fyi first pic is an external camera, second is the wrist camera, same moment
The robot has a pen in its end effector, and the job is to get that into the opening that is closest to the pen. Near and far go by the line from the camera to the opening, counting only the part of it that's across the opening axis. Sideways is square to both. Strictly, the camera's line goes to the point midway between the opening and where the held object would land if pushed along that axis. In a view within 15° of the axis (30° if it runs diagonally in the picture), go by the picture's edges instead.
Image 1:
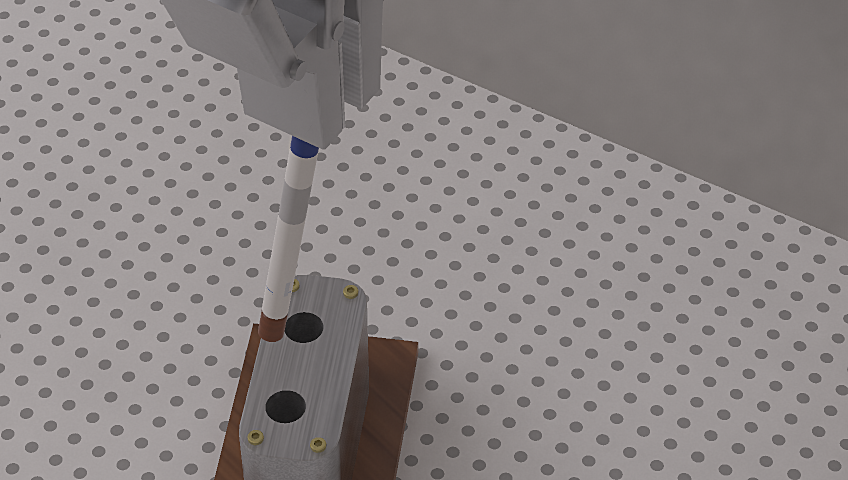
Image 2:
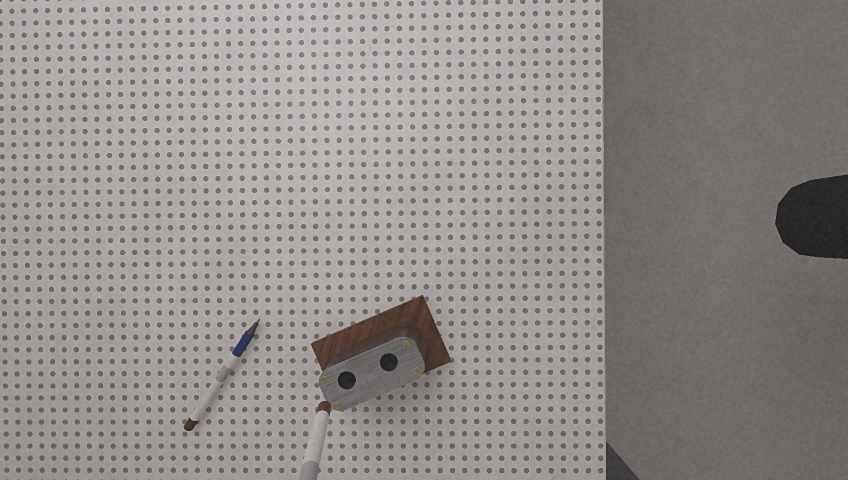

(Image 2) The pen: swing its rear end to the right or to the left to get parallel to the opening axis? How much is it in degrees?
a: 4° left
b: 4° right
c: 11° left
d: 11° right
c
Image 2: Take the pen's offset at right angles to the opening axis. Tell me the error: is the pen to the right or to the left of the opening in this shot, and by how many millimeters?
To the left, 3.2 millimeters
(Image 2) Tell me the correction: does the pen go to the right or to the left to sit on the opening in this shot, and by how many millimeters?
To the right, 3.2 millimeters
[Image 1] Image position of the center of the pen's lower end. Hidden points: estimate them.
x=270, y=334
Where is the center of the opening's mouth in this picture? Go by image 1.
x=285, y=406
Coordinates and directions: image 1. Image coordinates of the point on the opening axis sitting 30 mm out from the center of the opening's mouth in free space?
x=280, y=341
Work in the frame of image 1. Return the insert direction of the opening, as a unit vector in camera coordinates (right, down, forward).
[-0.01, 0.66, 0.75]
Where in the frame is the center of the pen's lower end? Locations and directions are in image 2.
x=324, y=406
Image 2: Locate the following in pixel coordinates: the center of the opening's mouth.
x=346, y=380
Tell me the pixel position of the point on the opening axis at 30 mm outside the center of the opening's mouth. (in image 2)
x=334, y=401
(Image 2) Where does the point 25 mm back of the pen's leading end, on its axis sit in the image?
x=317, y=436
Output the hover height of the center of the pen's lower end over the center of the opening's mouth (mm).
36.4
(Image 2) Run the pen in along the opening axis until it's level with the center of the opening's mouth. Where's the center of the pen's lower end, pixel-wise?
x=341, y=379
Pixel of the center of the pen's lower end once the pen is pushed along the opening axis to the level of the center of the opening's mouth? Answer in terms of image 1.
x=277, y=414
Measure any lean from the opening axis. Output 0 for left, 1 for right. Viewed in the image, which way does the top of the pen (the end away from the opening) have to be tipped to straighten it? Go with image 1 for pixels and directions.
0
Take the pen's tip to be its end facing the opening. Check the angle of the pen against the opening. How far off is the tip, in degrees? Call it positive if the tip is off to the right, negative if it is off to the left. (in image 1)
-10°
